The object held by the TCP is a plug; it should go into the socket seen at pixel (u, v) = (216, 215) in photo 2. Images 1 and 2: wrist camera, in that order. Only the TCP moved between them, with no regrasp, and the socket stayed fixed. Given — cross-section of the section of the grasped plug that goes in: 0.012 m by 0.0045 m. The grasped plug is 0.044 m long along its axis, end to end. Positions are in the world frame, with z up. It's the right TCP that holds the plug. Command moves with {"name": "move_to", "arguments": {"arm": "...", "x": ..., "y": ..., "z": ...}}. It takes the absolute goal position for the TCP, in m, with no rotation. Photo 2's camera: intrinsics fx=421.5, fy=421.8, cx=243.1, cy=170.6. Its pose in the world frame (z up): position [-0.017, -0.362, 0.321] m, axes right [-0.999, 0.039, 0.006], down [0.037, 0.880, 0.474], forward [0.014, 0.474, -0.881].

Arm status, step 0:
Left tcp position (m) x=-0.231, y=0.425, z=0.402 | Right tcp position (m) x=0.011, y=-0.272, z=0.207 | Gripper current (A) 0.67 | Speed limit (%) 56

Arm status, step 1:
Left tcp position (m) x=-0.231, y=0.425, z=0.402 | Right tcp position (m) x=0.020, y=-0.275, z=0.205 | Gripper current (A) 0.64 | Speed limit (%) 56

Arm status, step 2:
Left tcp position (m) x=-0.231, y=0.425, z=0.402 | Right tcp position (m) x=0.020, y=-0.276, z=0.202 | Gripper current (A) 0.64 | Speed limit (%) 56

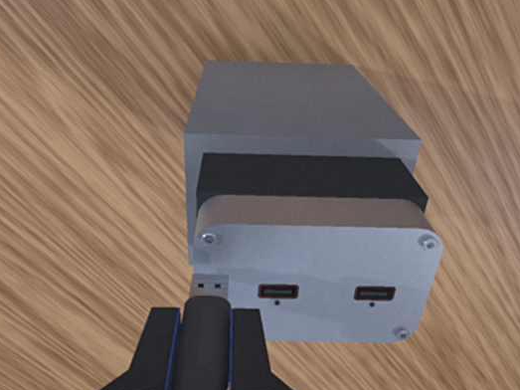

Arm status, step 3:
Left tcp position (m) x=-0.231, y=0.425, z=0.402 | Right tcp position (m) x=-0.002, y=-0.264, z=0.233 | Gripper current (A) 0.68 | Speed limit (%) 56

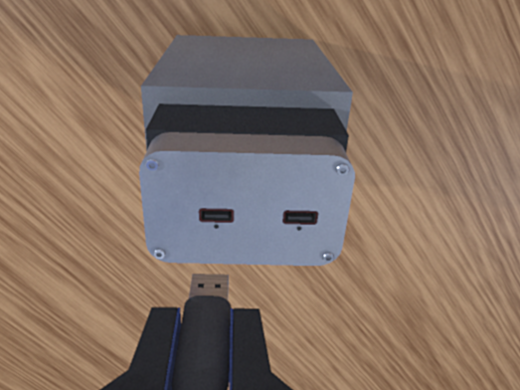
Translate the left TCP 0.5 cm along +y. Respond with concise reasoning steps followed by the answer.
Now at x=-0.231, y=0.425, z=0.402
Move by x=0.000, y=0.005, z=0.000
x: -0.231 + 0.000 = -0.231
y: 0.425 + 0.005 = 0.430
z: 0.402 + 0.000 = 0.402
=> {"name": "move_to", "arguments": {"arm": "left", "x": -0.231, "y": 0.430, "z": 0.402}}

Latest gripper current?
0.68 A

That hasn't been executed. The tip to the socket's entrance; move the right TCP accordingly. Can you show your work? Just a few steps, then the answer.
Now at x=-0.002, y=-0.264, z=0.233
Move by x=0.000, y=0.000, z=-0.037
x: -0.002 + 0.000 = -0.002
y: -0.264 + 0.000 = -0.264
z: 0.233 - 0.037 = 0.196
=> {"name": "move_to", "arguments": {"arm": "right", "x": -0.002, "y": -0.264, "z": 0.196}}
